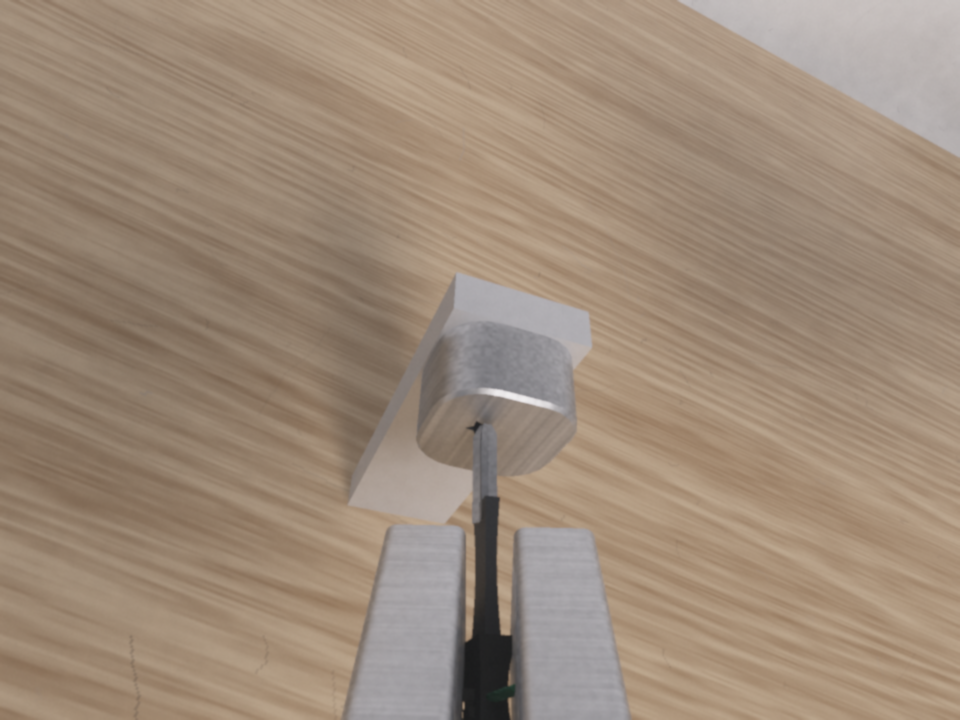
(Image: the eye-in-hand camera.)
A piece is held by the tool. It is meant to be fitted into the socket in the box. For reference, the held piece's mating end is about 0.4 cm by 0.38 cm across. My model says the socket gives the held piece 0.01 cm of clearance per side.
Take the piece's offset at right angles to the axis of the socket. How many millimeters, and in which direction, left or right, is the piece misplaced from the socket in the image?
1.0 mm, right
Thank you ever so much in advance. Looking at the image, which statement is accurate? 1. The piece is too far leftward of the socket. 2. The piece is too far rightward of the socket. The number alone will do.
2
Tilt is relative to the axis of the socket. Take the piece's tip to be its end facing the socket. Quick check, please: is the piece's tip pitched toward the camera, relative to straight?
Yes
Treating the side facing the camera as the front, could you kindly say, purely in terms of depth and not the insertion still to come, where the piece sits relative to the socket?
In front of it
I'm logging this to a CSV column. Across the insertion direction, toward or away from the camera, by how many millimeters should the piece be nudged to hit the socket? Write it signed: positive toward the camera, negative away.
-1.7
